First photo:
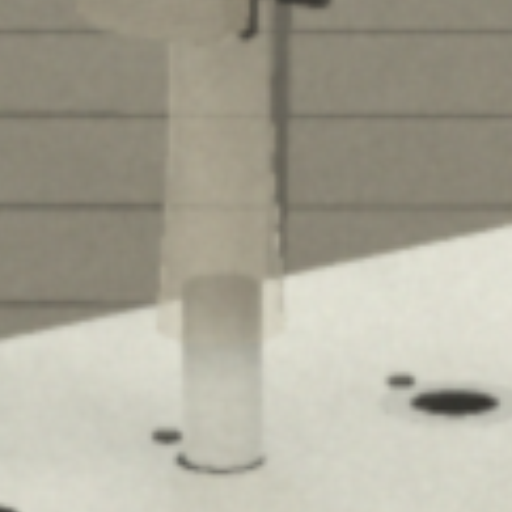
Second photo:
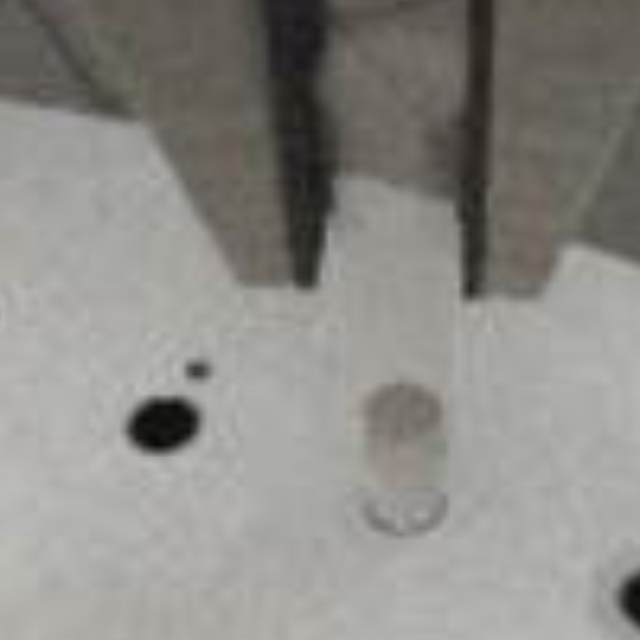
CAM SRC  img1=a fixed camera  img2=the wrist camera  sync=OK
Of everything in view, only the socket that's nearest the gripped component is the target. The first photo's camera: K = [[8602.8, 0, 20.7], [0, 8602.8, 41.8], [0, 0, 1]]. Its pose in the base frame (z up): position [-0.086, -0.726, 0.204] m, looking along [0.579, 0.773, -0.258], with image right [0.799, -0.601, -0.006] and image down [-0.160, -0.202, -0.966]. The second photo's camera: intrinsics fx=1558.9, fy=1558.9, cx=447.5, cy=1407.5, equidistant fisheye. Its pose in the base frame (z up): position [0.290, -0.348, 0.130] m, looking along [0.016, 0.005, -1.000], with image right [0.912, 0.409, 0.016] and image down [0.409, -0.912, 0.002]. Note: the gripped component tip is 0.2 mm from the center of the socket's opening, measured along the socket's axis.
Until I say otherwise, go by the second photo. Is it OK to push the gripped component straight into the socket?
Yes. It's lined up and straight, so push it straight in.
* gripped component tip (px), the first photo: (222, 457)
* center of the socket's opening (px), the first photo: (220, 459)
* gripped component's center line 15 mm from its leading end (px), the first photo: (221, 246)
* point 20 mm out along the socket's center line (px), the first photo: (220, 177)
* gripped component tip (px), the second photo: (404, 503)
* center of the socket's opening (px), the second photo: (404, 502)
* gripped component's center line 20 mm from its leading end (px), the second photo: (400, 344)
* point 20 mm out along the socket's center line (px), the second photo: (401, 345)
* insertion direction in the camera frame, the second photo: [-0.02, 0.00, 1.00]
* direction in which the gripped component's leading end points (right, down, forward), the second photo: [-0.01, 0.00, 1.00]
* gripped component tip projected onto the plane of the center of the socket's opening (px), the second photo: (404, 504)
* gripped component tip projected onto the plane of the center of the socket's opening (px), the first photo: (222, 459)

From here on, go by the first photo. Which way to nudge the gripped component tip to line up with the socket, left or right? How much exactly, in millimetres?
left, 0.2 mm
